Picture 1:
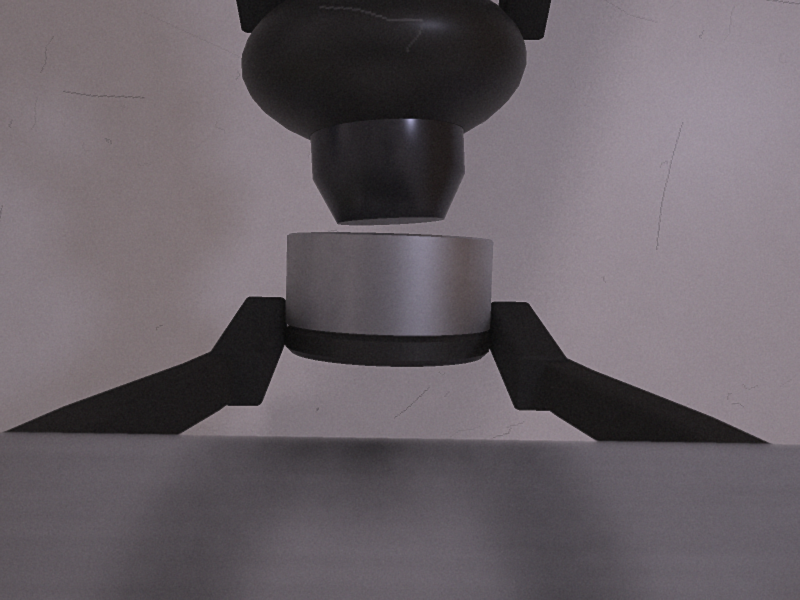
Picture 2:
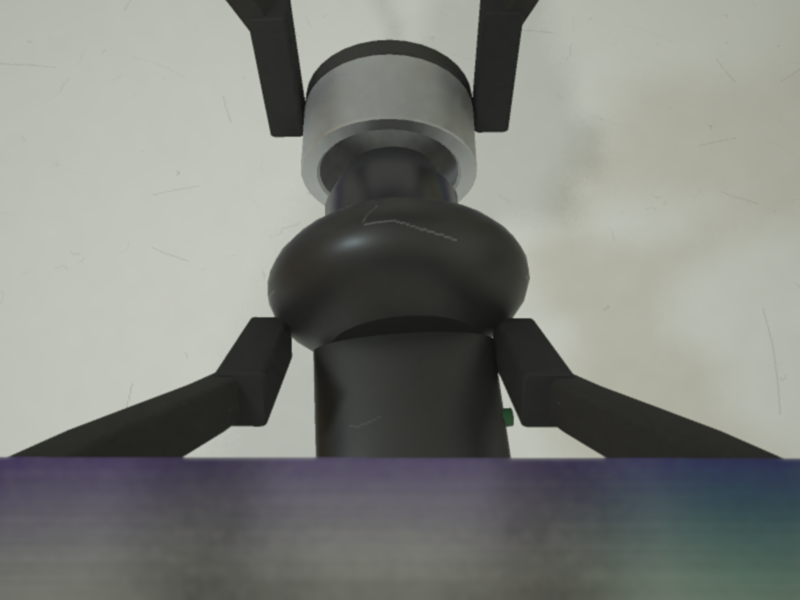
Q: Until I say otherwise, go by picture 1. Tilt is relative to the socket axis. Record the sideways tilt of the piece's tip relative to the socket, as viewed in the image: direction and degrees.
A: Right, 4.2°
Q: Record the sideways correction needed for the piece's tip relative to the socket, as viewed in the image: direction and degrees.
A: Left, 4.2°
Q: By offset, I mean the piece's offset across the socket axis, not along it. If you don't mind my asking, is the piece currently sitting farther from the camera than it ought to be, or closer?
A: closer
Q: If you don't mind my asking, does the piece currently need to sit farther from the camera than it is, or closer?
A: farther
